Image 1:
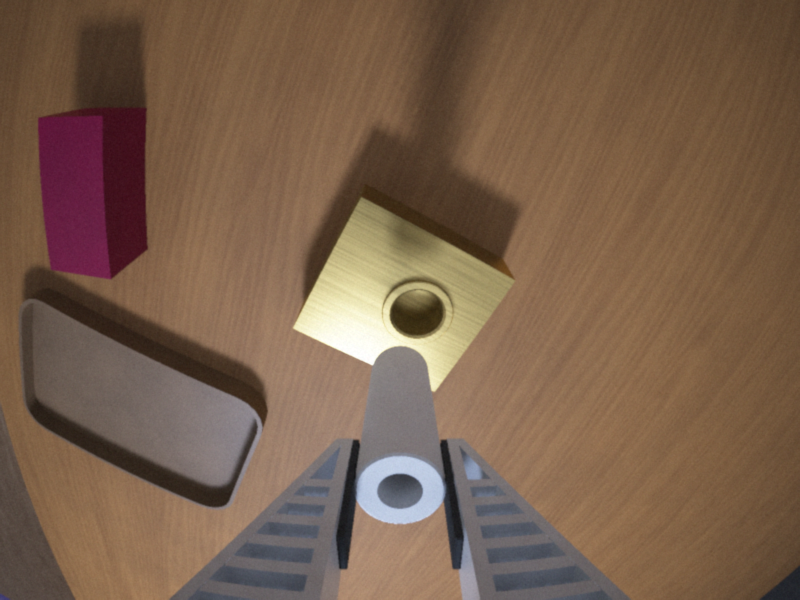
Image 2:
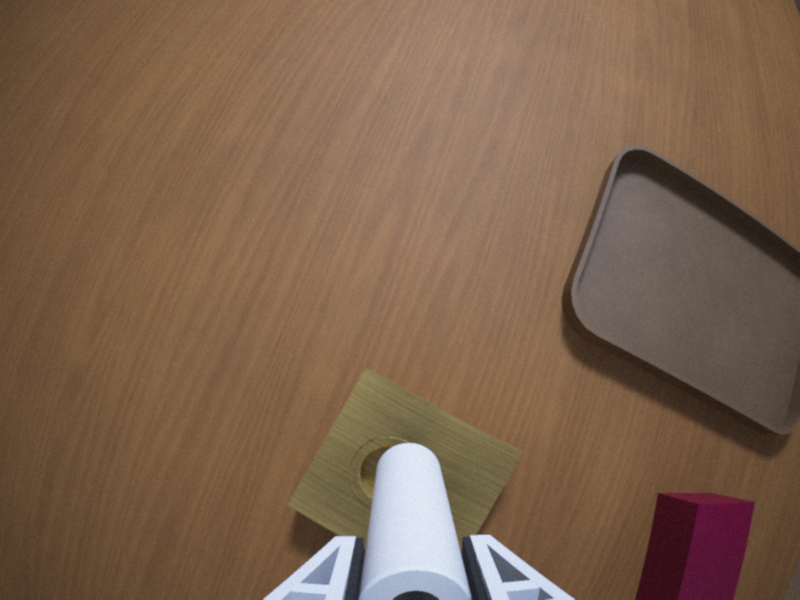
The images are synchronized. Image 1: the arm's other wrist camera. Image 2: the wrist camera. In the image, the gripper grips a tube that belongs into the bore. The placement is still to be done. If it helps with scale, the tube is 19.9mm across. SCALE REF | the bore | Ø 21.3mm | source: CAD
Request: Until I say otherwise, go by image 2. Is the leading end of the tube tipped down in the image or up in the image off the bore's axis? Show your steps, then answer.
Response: Leading end at (408, 473)
50 mm back along its center line: (412, 558)
If it were straight, that would be at (410, 507)
The difference has a component of 52.8 px down in the image
At about 4.53 px/mm, that's 52.8 / 4.53 = 11.7 mm
Its tail end leans asin(11.7 / 50) = 14° that way, so its leading end points up in the image
So: Up
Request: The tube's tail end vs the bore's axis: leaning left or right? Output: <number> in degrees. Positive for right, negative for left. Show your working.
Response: Leading end at (408, 473)
50 mm back along its center line: (412, 558)
If it were straight, that would be at (410, 507)
The difference has a component of 2.7 px right
At about 4.92 px/mm, that's 2.7 / 4.92 = 0.5 mm
Its tail end leans asin(0.5 / 50) = 1° that way, so its leading end points left
So: 1
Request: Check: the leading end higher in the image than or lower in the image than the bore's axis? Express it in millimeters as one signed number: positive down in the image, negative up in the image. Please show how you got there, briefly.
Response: Leading end at (408, 473), bore at (387, 474)
Gap along the axis ≈ 32.5 mm
Pushed straight in, it lands at (407, 460)
Its miss has a component of 13.4 px up in the image
Scale that way ≈ 2.56 px/mm
Offset = 13.4 / 2.56 = 5.2 mm
So: -5.2
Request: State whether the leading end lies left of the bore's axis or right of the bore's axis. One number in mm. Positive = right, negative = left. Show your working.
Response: Leading end at (408, 473), bore at (387, 474)
Gap along the axis ≈ 32.5 mm
Pushed straight in, it lands at (407, 460)
Its miss has a component of 20.1 px right
Scale that way ≈ 2.64 px/mm
Offset = 20.1 / 2.64 = 7.6 mm
So: 7.6
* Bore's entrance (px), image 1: (417, 314)
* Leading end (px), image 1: (400, 372)
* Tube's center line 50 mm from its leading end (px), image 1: (400, 447)
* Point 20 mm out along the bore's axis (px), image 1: (420, 340)
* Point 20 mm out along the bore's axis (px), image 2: (385, 482)
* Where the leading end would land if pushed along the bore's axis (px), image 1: (399, 325)
